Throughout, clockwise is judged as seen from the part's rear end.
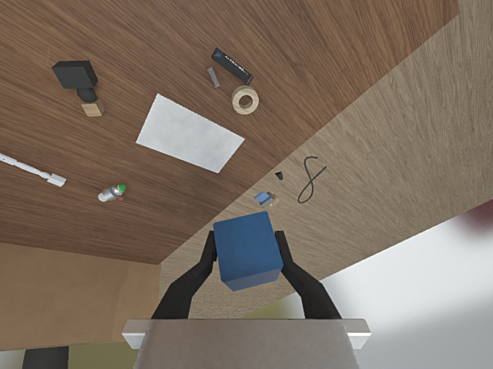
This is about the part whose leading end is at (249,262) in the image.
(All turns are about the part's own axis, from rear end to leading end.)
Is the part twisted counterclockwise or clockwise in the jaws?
Counterclockwise
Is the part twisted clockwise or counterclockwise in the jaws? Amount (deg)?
Counterclockwise, 13°
